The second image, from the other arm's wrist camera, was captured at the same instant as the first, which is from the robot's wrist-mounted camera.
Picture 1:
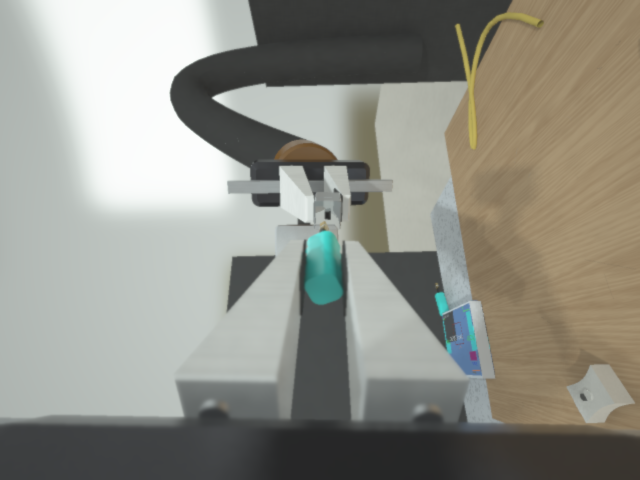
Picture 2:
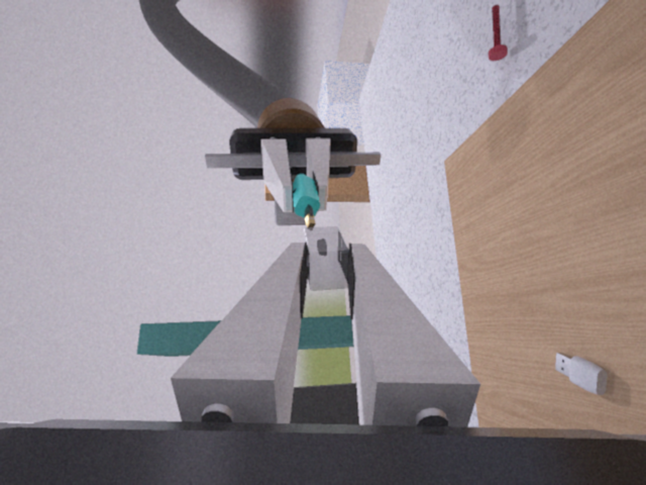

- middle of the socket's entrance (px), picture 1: [327, 215]
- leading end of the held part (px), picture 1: [324, 225]
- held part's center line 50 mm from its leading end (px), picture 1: [323, 286]
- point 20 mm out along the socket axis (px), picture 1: [327, 226]
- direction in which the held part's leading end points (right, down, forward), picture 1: [0.00, -0.47, 0.88]
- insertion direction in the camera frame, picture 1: [0.01, -0.35, 0.94]
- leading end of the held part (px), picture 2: [311, 226]
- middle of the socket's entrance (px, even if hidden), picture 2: [321, 244]
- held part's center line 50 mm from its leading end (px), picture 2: [303, 185]
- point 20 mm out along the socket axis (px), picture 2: [315, 226]
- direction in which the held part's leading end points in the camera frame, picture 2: [0.14, 0.56, -0.82]
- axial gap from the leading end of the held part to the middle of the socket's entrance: 23 mm
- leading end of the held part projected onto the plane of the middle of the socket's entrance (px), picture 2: [316, 246]
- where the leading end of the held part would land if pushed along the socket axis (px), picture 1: [324, 213]

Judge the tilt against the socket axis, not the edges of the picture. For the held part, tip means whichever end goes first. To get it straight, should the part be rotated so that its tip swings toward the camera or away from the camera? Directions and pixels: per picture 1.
Away from the camera

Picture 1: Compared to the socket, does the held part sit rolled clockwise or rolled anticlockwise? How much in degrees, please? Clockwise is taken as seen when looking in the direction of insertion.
anticlockwise, 25°

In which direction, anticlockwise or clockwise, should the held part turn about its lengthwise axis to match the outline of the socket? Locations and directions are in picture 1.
clockwise

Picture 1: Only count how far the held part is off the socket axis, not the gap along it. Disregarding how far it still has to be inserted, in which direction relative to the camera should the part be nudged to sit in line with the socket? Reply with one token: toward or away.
away

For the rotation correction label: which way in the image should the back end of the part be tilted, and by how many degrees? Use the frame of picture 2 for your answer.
Left, 3°

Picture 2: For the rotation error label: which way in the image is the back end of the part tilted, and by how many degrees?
Right, 3°
